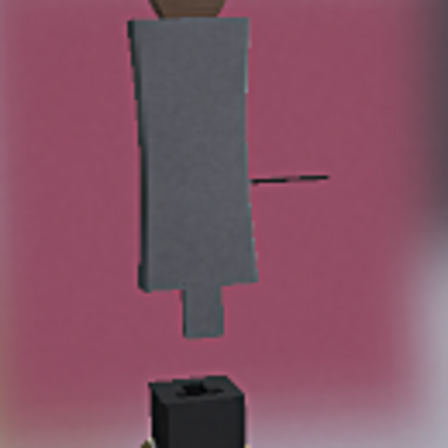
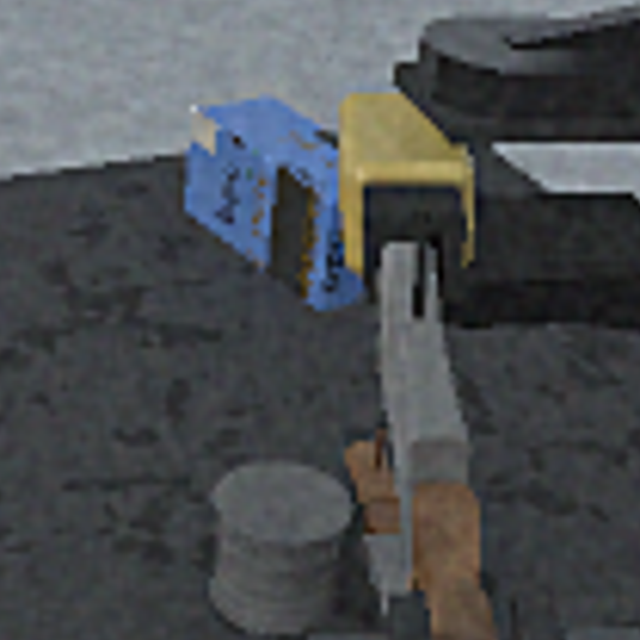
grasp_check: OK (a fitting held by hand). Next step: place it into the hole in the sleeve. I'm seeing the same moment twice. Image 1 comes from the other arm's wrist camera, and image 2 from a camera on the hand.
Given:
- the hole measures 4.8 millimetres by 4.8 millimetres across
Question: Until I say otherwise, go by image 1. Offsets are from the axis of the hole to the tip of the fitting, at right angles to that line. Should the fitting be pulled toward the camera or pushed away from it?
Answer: pulled

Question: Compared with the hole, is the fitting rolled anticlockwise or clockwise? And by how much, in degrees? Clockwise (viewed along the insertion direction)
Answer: Unclear from this view: probably between 14° clockwise and 18° anticlockwise. A closer look or another angle would help.

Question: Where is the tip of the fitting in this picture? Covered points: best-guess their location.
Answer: [200, 334]

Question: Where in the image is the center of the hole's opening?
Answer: [195, 388]

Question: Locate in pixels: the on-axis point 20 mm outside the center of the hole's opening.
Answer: [187, 202]

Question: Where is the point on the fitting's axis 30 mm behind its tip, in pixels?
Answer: [189, 52]

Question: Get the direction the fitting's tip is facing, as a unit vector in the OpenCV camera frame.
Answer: [0.03, 0.99, 0.14]

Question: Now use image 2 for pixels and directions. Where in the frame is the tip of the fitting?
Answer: [400, 278]

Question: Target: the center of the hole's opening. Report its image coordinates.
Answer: [416, 259]

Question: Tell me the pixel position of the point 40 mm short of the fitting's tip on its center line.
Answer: [445, 571]

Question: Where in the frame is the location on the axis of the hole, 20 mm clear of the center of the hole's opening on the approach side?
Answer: [436, 382]

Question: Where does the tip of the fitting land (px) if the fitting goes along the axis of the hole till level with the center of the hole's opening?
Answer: [395, 247]

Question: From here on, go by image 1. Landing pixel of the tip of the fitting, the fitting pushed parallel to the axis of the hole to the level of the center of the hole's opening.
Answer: [202, 383]
